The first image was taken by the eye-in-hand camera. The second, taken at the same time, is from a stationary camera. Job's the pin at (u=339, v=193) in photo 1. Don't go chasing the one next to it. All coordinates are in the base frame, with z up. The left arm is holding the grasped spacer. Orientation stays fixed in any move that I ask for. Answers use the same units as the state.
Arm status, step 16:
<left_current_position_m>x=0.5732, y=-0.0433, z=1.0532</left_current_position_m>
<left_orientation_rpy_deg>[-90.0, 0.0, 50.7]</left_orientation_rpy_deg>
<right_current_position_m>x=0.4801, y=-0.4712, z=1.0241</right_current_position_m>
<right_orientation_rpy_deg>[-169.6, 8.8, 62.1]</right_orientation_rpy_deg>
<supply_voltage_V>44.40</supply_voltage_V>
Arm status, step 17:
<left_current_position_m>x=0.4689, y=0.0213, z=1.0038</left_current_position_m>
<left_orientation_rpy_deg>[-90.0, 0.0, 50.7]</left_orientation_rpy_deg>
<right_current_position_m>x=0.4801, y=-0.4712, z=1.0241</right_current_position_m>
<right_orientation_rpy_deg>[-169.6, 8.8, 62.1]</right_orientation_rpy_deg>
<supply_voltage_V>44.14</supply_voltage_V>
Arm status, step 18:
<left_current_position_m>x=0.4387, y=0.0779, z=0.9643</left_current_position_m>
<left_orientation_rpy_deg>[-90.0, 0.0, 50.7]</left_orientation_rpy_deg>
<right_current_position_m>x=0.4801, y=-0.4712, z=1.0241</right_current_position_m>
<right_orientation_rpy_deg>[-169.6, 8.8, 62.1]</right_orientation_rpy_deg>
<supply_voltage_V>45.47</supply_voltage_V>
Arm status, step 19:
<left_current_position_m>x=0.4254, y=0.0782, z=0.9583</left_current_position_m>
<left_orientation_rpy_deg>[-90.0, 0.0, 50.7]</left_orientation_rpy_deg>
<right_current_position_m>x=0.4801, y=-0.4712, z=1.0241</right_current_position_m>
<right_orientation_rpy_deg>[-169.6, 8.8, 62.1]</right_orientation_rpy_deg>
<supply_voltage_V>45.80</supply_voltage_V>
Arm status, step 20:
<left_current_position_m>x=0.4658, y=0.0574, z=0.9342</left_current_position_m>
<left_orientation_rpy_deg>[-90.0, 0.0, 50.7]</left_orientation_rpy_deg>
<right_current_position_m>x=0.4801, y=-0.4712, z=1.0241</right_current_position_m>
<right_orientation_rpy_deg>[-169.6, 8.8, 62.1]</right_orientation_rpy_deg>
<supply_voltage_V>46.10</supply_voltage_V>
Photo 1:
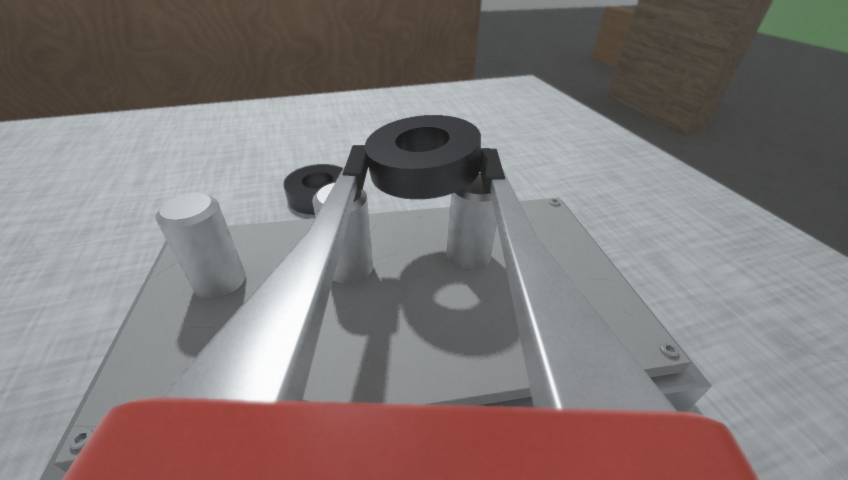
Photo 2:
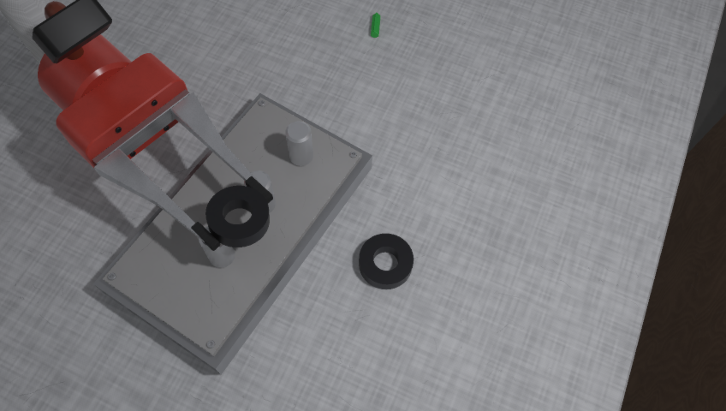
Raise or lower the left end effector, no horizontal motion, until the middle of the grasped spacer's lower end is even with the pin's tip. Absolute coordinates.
x=0.4658, y=0.0574, z=0.9316
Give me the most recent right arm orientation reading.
[-169.6, 8.8, 62.1]
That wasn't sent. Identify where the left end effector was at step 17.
x=0.4689, y=0.0213, z=1.0038
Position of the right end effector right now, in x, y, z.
x=0.4801, y=-0.4712, z=1.0241
